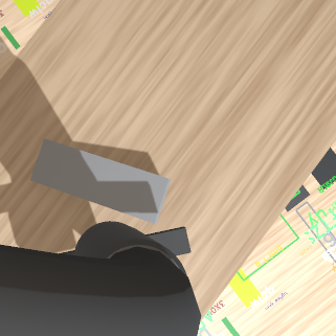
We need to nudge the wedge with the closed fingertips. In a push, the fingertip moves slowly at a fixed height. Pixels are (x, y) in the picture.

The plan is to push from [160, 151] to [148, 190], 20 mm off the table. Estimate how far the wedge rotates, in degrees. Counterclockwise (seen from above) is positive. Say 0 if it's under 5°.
-17

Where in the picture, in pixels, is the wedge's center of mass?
[114, 185]
